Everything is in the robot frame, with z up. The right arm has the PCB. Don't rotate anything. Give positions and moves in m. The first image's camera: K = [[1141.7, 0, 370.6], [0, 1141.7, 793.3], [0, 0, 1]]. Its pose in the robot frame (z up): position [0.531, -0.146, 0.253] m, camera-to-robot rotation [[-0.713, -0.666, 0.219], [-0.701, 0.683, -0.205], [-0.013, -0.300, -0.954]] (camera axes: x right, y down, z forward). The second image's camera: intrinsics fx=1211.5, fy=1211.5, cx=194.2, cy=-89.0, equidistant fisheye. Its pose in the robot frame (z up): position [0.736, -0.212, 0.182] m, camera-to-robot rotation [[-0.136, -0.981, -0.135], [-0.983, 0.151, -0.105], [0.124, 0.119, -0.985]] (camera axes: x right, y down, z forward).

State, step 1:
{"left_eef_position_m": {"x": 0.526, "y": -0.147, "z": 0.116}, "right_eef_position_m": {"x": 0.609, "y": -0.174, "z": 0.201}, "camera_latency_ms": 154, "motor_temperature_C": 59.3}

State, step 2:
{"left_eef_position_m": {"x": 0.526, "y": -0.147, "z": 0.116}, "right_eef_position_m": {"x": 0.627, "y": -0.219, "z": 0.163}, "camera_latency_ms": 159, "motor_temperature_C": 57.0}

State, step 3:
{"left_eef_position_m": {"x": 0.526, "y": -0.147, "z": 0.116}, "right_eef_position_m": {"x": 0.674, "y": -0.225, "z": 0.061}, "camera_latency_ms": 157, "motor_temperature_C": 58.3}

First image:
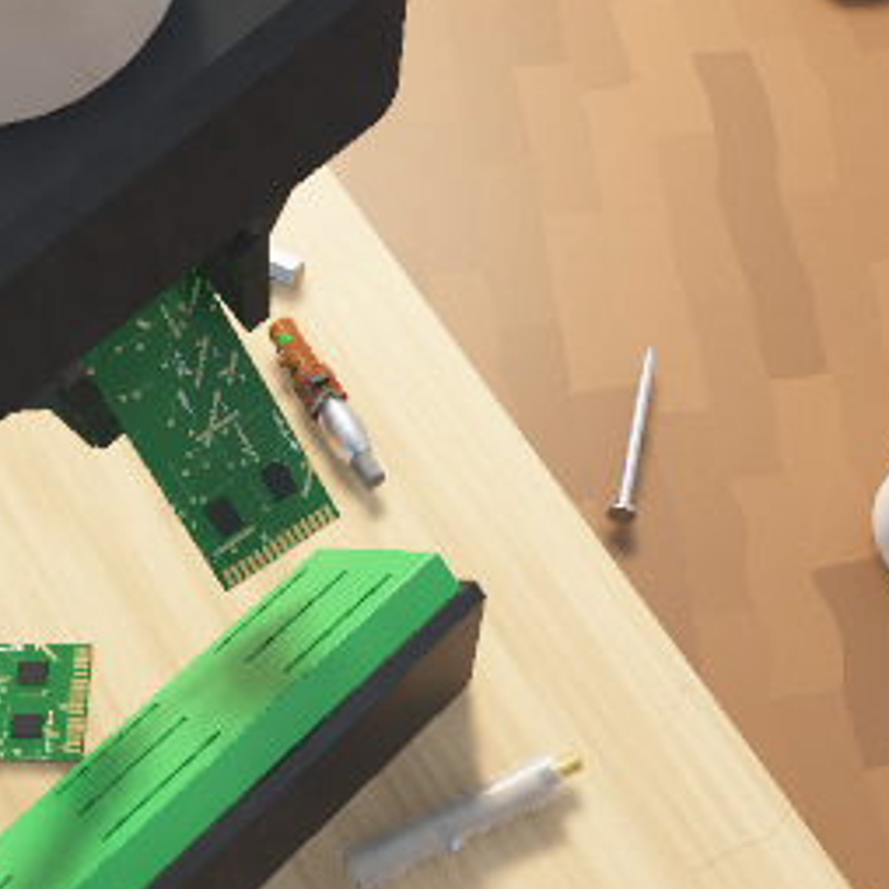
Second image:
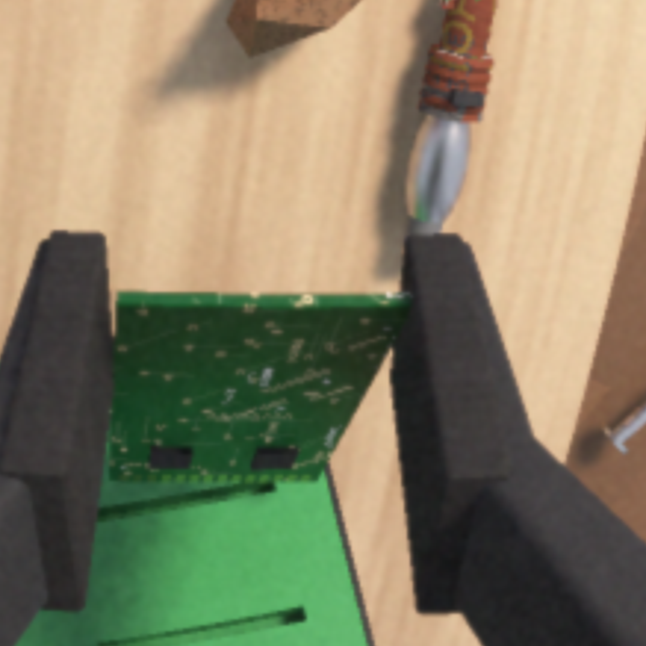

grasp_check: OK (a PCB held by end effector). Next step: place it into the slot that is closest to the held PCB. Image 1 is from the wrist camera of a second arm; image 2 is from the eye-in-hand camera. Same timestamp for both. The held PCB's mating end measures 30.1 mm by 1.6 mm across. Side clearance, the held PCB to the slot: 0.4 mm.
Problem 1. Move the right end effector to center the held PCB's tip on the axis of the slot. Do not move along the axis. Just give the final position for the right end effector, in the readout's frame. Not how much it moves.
{"x": 0.674, "y": -0.219, "z": 0.061}
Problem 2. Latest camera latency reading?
157 ms
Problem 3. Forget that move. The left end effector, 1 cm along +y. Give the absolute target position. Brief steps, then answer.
Now at {"x": 0.526, "y": -0.147, "z": 0.116}
Move by {"x": 0.000, "y": 0.010, "z": 0.000}
x: 0.526 + 0.000 = 0.526
y: -0.147 + 0.010 = -0.137
z: 0.116 + 0.000 = 0.116
Final answer: {"x": 0.526, "y": -0.137, "z": 0.116}
